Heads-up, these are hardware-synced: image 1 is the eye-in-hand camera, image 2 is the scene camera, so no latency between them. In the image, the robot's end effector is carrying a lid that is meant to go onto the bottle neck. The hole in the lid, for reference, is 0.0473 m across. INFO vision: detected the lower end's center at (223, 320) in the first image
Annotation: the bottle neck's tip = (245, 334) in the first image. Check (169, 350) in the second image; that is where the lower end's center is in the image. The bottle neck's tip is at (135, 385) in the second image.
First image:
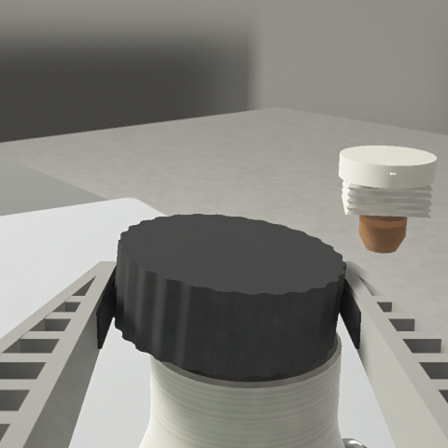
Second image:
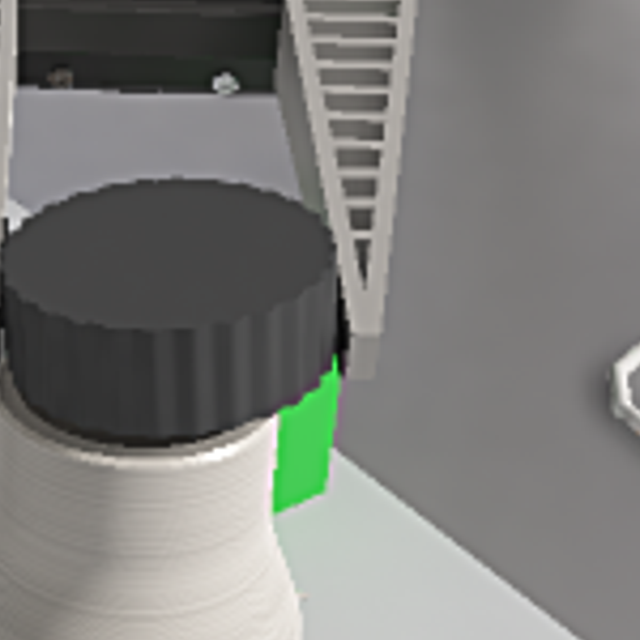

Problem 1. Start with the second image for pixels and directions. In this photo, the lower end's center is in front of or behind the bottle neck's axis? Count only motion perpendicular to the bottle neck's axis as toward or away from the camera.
Behind
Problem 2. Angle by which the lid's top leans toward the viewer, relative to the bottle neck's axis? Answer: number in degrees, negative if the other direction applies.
1
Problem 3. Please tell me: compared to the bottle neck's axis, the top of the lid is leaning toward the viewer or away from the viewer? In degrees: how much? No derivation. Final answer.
1° toward
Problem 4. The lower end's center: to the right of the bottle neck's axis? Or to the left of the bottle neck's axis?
Right
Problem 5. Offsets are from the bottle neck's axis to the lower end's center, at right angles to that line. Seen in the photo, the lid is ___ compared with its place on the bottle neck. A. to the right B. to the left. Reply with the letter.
A
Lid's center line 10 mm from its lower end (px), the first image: (228, 280)
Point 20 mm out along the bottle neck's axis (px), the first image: (246, 255)
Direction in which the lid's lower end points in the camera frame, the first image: [-0.11, 0.96, 0.26]
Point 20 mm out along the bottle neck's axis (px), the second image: (142, 271)
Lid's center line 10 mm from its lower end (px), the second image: (167, 294)
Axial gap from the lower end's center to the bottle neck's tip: 4.9 mm
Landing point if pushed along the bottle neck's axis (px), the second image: (167, 377)
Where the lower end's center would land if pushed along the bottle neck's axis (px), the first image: (223, 339)
